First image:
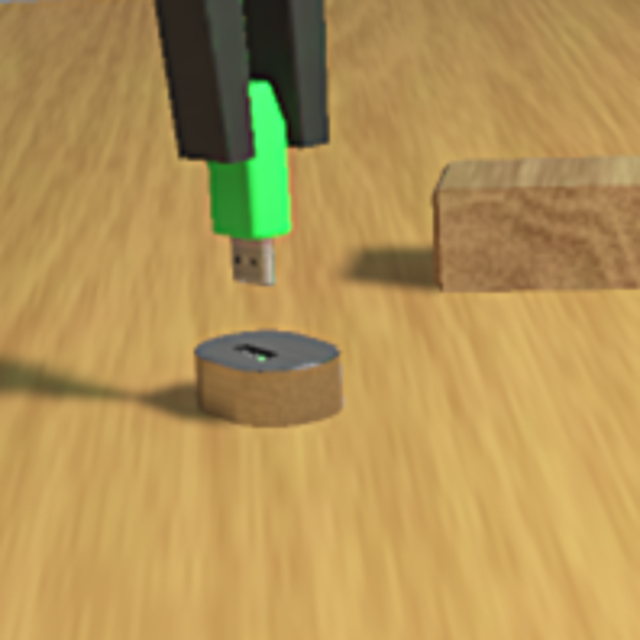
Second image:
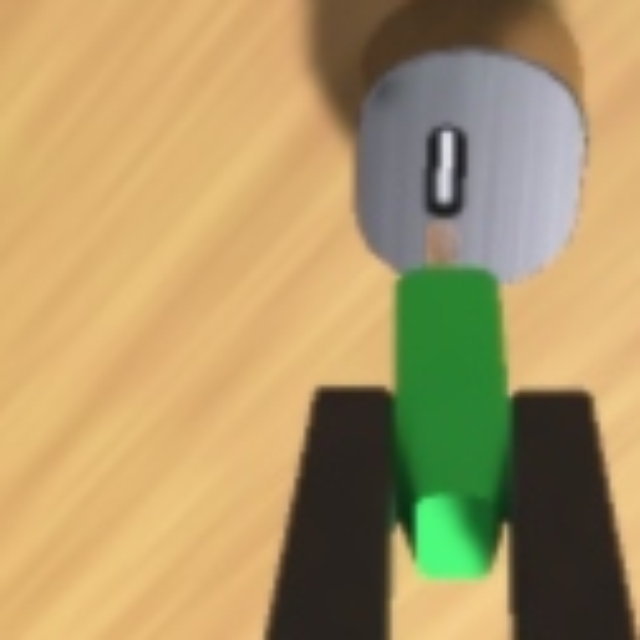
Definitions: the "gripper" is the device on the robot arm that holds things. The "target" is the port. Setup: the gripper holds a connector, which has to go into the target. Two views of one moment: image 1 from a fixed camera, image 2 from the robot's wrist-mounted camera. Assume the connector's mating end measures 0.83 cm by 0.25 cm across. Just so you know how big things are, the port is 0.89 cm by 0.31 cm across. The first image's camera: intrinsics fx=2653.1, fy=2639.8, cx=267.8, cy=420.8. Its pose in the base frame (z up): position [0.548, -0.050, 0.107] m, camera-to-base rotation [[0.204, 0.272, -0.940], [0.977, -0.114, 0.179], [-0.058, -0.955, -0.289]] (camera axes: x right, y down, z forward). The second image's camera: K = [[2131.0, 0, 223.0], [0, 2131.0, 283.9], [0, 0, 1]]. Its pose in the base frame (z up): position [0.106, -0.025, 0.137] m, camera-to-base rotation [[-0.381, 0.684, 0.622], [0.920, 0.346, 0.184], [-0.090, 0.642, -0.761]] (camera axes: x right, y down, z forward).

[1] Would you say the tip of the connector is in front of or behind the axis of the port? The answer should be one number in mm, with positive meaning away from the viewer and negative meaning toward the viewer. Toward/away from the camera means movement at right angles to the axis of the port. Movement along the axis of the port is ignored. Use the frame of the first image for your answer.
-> -0.6
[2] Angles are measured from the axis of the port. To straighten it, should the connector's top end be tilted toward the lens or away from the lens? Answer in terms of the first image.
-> Toward the lens, 3 degrees.
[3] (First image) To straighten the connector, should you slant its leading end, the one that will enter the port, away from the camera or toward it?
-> away
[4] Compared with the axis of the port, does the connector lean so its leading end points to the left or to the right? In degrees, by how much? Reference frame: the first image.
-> 0°
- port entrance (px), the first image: (255, 351)
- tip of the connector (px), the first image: (254, 282)
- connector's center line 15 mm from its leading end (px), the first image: (247, 176)
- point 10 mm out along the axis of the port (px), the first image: (251, 282)
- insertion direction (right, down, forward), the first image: [0.06, 0.96, 0.29]
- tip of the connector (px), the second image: (443, 265)
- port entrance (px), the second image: (445, 173)
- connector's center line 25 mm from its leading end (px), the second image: (453, 505)
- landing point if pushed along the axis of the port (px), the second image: (445, 180)
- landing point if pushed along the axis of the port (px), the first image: (258, 352)
